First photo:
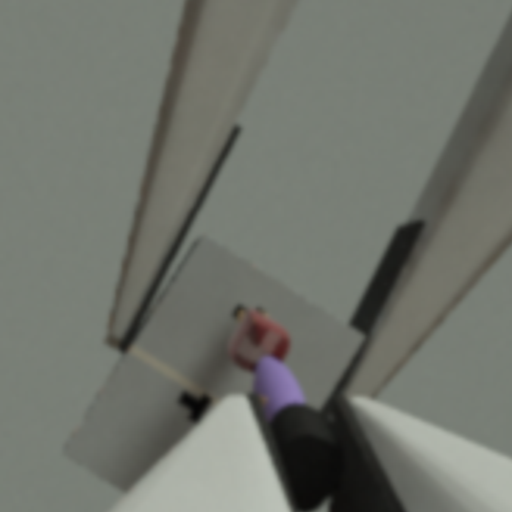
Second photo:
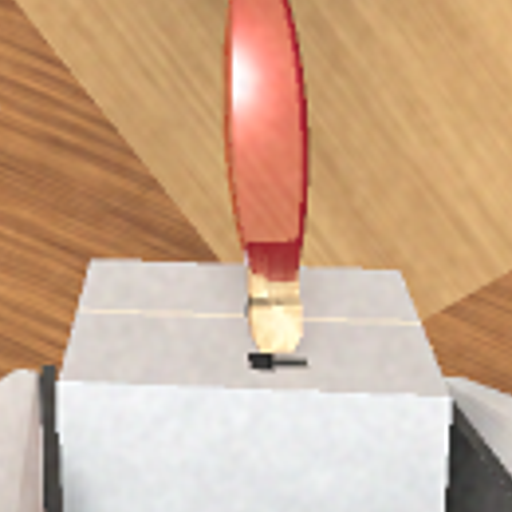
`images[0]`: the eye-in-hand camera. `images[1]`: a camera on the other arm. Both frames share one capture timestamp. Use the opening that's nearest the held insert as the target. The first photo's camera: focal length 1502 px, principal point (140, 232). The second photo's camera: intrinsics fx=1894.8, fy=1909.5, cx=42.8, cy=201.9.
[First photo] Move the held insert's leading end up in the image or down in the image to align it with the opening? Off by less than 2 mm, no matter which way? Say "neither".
neither

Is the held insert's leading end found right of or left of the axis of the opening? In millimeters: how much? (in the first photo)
0.1 mm right

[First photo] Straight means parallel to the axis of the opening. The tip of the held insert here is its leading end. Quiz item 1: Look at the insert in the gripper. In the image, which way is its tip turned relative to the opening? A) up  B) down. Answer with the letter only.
A

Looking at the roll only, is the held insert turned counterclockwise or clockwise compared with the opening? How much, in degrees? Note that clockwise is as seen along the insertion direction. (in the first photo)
Unclear from this view: probably between 9 degrees clockwise and 20 degrees counterclockwise. I'd look again from closer, or from another side.

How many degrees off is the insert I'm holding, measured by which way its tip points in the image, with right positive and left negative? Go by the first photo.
2°

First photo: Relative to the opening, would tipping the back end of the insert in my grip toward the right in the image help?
Yes
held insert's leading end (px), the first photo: (249, 317)
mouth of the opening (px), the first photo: (247, 317)
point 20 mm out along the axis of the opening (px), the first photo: (264, 315)
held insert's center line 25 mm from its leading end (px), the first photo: (263, 358)
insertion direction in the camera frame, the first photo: [-0.05, 0.07, 1.00]
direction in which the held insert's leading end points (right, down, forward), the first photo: [0.00, -0.16, 0.99]
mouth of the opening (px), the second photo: (278, 362)
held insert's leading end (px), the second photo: (277, 351)
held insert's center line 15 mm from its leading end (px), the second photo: (266, 153)
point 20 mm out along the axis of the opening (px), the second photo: (289, 101)
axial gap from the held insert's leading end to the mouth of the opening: 0.9 mm
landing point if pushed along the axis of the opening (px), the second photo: (276, 362)
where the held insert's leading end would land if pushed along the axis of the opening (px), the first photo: (248, 317)

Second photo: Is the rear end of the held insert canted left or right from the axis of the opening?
left

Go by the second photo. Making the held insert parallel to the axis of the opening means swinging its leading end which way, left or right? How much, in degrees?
6 degrees left
